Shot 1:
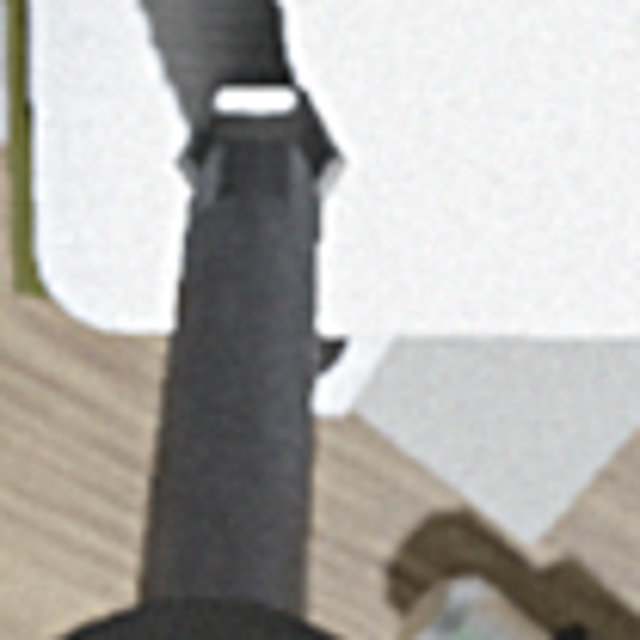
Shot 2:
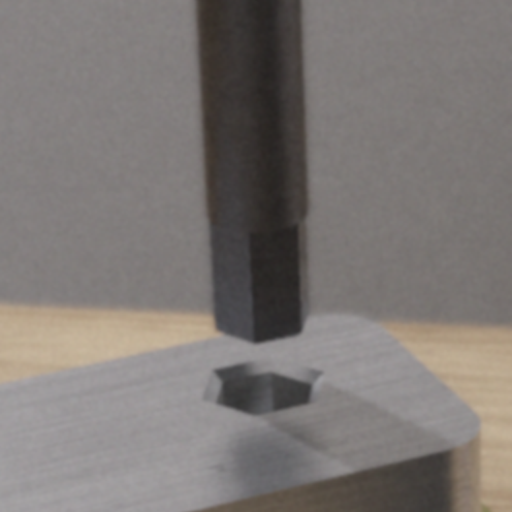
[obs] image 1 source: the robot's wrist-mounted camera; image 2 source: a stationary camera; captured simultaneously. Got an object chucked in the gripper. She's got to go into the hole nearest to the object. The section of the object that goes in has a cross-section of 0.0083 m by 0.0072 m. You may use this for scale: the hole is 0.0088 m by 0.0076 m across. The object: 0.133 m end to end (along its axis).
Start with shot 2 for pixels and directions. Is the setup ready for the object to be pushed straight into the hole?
No. Turn the object 2 deg anticlockwise, as seen from its tail end. Then push it straight in.
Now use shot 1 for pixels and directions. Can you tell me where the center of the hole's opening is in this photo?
[260, 162]
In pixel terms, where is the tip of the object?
[255, 197]
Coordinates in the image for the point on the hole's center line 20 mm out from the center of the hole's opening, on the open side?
[250, 297]
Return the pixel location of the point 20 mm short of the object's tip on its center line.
[243, 337]
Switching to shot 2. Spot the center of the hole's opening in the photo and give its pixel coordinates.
[263, 385]
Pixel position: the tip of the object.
[262, 325]
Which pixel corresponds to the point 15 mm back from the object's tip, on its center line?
[255, 153]
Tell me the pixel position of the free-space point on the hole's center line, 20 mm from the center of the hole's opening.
[253, 158]
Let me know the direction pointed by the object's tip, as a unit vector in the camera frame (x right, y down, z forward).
[0.04, 0.91, 0.41]
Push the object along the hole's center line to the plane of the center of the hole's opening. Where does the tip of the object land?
[265, 385]
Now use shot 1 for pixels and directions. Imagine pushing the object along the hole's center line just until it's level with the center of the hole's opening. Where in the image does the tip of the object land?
[257, 163]
